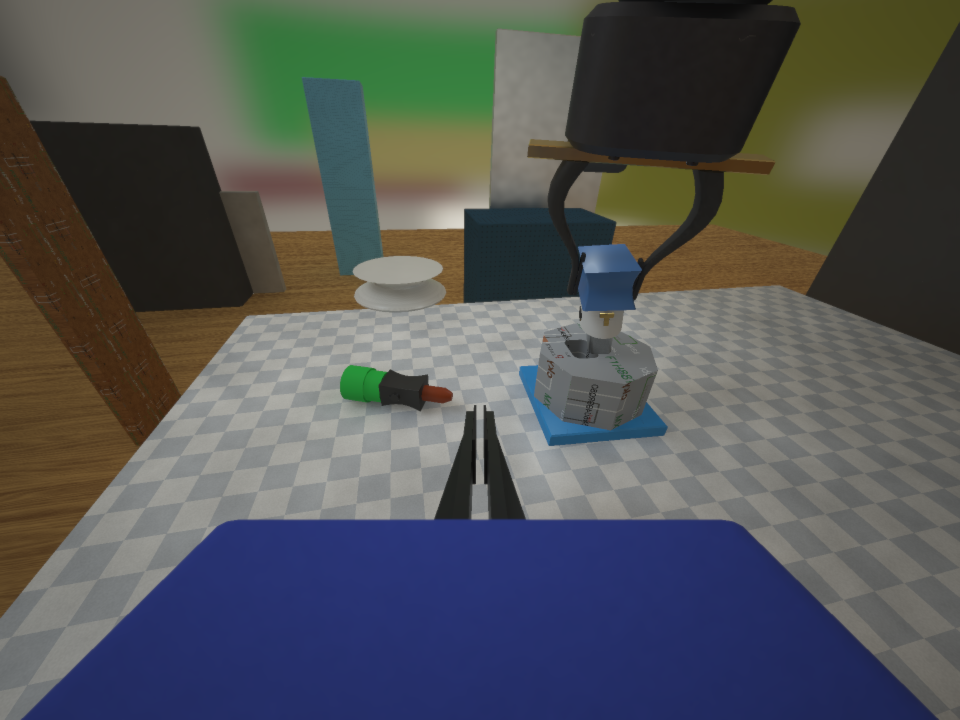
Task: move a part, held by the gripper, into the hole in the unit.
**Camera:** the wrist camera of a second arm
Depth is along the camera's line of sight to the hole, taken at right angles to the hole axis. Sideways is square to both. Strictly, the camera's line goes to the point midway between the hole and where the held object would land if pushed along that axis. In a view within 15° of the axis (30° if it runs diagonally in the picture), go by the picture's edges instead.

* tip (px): [598, 346]
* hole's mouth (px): [581, 348]
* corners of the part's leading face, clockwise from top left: [586, 338], [606, 338], [610, 354], [589, 354]
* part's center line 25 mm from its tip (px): [601, 314]
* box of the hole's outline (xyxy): [562, 339, 600, 359]
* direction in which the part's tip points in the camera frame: [0.10, 0.83, 0.54]
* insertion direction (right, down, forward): [-0.03, 0.84, 0.54]
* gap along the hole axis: 2 mm
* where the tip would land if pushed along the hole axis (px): [597, 347]
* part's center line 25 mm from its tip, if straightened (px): [605, 314]

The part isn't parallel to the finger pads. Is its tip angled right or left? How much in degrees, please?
9 degrees right

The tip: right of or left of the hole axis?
right

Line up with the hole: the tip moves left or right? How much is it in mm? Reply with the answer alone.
11 mm left

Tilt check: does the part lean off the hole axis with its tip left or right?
right

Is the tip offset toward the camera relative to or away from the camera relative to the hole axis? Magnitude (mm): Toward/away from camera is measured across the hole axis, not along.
6 mm away

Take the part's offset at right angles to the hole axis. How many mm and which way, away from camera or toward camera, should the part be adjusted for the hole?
6 mm toward the camera.

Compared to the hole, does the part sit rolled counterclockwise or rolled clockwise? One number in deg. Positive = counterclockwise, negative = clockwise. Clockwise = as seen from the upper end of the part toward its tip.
-17
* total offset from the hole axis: 13 mm
